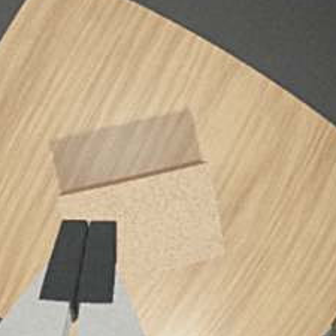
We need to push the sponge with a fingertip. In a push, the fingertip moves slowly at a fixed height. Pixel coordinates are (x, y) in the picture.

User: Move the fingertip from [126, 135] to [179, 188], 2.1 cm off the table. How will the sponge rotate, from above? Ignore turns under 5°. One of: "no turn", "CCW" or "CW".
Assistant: CW
